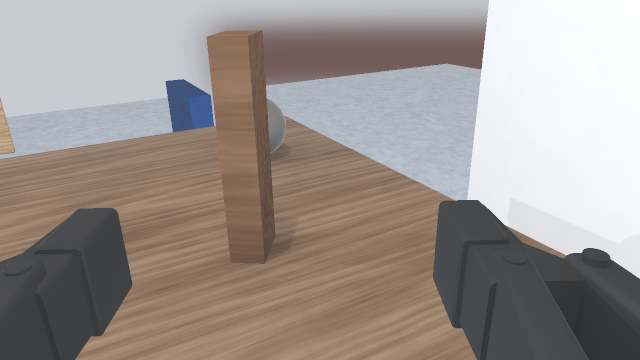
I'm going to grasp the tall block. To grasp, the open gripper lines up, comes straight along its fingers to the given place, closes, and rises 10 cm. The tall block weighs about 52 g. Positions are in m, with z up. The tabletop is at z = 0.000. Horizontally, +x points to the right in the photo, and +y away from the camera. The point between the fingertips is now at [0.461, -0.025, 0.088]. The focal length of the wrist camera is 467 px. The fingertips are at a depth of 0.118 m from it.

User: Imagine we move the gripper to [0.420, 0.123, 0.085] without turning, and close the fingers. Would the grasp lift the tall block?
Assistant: Yes.

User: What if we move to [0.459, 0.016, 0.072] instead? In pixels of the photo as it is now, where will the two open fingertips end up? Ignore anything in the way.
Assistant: [172, 225] and [398, 220]

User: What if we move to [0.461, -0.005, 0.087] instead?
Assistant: [152, 215] and [419, 209]
